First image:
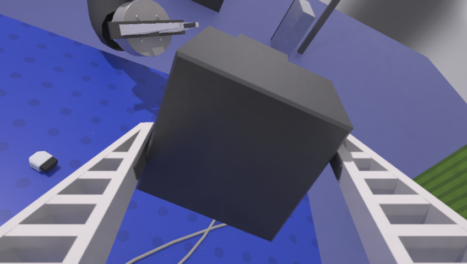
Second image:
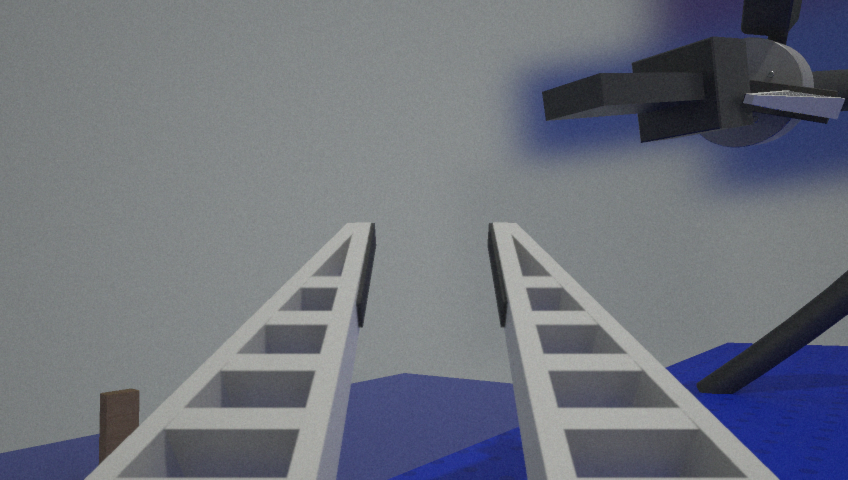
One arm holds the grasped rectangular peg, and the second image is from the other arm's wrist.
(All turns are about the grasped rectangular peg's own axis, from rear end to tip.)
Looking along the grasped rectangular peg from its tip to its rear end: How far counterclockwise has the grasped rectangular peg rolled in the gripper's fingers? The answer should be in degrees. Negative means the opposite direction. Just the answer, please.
22
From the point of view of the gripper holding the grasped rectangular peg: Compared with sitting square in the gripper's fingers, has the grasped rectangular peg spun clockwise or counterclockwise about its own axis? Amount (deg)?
clockwise, 22 degrees
